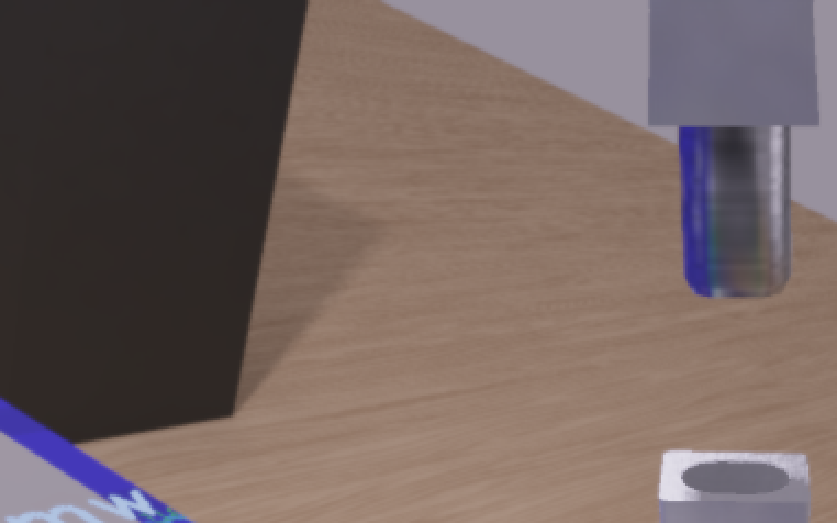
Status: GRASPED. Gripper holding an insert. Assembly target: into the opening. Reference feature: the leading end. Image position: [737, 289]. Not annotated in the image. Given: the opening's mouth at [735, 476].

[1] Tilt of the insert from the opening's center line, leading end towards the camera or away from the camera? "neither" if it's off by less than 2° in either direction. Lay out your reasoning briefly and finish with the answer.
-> If it were straight, the insert would be seen about 72° from end-on
It's seen about 76° from end-on
Its tail end leans 76 - 72 = 4° away from the camera, so its leading end points towards the camera
Final answer: Towards
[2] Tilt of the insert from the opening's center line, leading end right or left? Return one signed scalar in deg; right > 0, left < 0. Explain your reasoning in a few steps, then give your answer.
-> Leading end at [737, 289]
20 mm back along its center line: [732, 27]
If it were straight, that would be at [740, 30]
The difference has a component of 7.8 px left
At about 13.23 px/mm, that's 7.8 / 13.23 = 0.6 mm
Its tail end leans asin(0.6 / 20) = 2° that way, so its leading end points right
Final answer: +2
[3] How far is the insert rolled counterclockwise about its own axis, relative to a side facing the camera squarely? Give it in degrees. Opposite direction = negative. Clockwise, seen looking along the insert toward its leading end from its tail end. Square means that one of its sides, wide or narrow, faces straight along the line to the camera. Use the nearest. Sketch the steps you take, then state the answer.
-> Across its leading end, its midline runs from [692, 290] to [783, 289]
Square to the camera, that would run from [692, 290] to [783, 289]
So it's rolled about 0°
Final answer: 0
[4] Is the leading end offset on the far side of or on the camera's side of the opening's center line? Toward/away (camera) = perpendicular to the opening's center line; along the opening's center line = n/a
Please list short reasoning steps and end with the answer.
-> Leading end at [737, 289], opening at [735, 476]
Gap along the axis ≈ 15.3 mm
Pushed straight in, it lands at [736, 461]
Its miss has a component of 14.8 px away from the camera
Scale that way ≈ 4.77 px/mm
Offset = 14.8 / 4.77 = 3.1 mm
Final answer: Far side
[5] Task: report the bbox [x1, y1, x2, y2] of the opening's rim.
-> [681, 460, 789, 493]
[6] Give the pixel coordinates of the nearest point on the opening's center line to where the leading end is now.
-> [736, 301]
